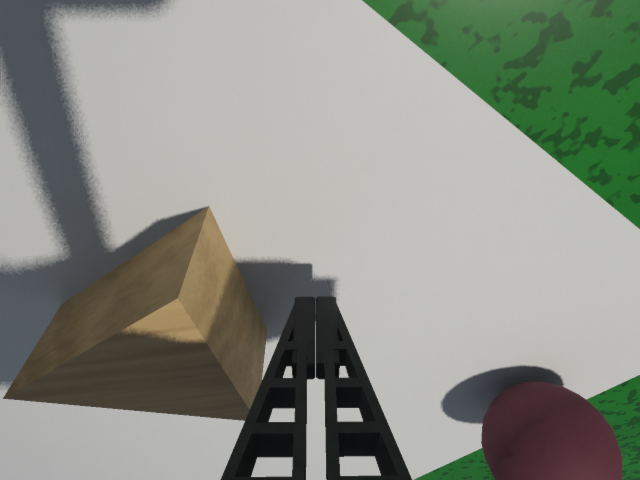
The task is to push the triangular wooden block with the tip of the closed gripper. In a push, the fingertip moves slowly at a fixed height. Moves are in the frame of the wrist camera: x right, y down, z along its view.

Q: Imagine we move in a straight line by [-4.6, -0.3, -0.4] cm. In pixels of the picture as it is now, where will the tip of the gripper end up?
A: [178, 295]

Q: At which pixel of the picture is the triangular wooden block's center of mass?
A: [164, 328]

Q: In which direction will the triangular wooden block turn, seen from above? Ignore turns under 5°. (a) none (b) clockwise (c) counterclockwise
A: c

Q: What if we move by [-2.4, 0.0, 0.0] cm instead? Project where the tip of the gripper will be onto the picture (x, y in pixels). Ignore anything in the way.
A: [244, 303]
